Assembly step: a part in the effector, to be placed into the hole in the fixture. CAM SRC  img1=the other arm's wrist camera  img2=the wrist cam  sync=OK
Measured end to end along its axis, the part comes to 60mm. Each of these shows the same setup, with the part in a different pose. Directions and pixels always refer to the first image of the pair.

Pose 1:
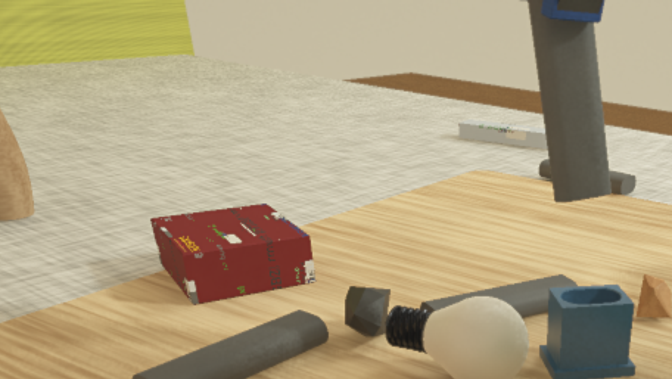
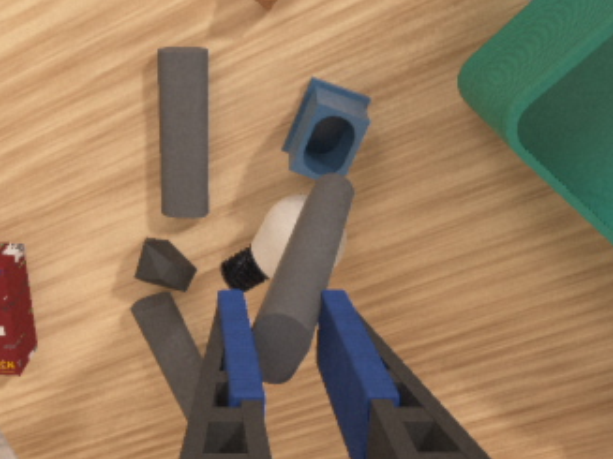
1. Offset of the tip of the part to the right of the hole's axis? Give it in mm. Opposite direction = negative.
-4.7
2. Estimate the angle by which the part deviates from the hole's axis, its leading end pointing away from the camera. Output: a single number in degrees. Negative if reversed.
-7
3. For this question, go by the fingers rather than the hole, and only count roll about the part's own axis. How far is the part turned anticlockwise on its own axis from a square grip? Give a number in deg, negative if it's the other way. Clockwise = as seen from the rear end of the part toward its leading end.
-20
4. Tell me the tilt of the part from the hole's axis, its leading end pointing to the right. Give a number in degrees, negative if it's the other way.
11
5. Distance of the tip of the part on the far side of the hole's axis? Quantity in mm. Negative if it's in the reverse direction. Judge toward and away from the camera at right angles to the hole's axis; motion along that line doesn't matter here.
-1.2
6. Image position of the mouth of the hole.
(591,295)
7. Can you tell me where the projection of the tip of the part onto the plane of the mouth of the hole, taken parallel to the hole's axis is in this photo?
(576,296)
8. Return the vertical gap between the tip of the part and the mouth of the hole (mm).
31.7 mm

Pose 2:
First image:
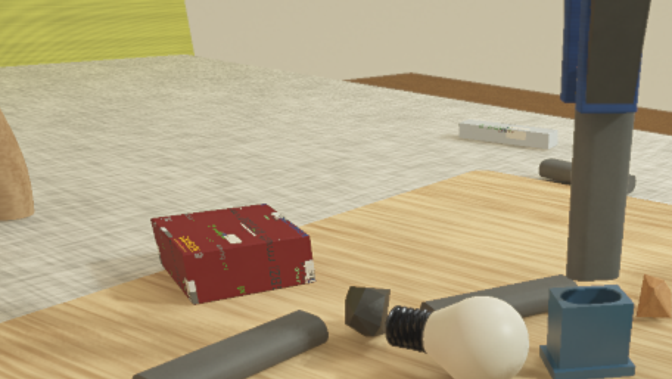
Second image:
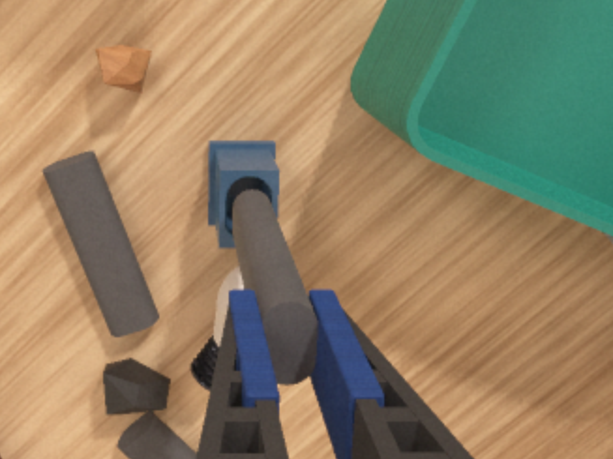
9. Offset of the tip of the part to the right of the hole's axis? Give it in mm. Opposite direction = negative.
0.0
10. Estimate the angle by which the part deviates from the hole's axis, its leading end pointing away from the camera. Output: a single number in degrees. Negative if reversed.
0
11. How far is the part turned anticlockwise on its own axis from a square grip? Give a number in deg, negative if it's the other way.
0
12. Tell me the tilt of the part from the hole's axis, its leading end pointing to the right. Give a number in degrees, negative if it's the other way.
0
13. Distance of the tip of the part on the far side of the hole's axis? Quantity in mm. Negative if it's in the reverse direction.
0.0
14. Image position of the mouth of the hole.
(591,295)
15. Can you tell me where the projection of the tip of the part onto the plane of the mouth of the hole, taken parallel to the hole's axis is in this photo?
(591,295)
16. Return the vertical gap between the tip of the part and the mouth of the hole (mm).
7.0 mm

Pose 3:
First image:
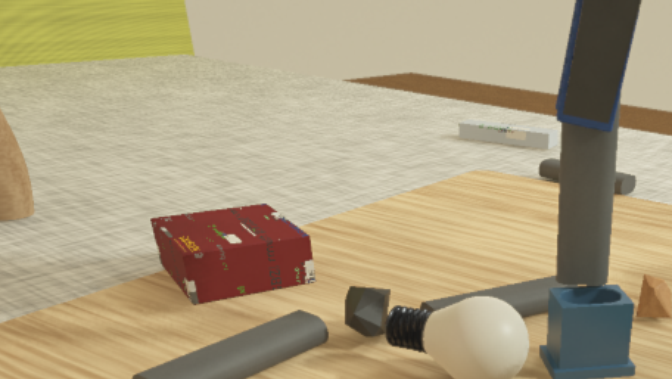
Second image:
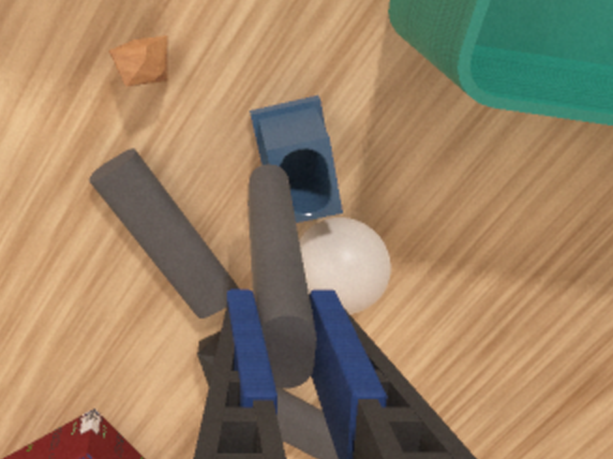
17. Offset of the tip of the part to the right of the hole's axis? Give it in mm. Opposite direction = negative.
-3.4
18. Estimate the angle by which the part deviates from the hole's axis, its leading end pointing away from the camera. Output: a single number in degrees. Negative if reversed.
-3
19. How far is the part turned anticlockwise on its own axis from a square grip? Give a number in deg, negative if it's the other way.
0
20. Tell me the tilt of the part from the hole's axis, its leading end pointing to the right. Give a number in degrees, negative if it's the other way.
1
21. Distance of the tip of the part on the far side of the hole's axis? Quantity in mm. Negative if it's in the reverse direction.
10.0
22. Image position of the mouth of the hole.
(591,295)
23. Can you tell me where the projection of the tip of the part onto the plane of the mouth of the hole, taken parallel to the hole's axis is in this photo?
(581,283)
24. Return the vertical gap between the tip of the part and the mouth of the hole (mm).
1.1 mm

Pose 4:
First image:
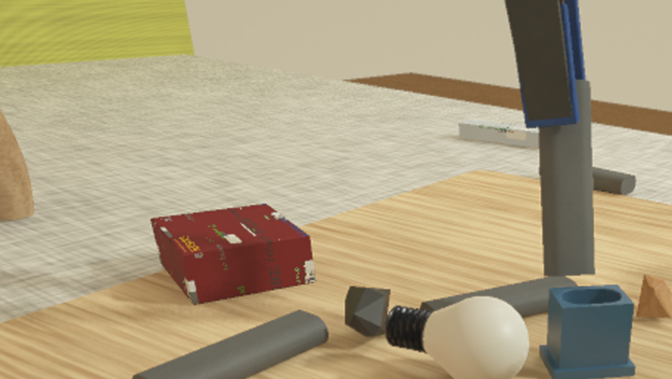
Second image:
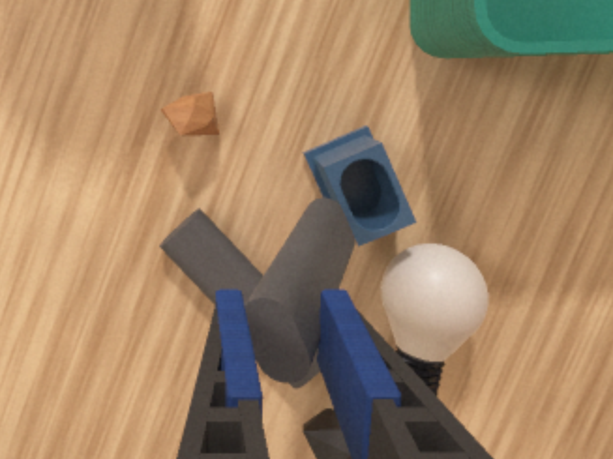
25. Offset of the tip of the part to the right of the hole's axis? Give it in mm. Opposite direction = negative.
-7.5
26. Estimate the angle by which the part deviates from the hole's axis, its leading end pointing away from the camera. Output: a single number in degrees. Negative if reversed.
-19
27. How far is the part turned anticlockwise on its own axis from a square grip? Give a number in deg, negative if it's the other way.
26
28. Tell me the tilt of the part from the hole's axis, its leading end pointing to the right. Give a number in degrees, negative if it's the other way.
6
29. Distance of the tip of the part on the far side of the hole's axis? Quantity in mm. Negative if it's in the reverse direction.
11.8
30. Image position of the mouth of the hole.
(591,295)
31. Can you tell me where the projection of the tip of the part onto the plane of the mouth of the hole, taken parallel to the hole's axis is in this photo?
(569,281)
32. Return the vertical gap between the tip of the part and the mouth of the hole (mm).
2.0 mm
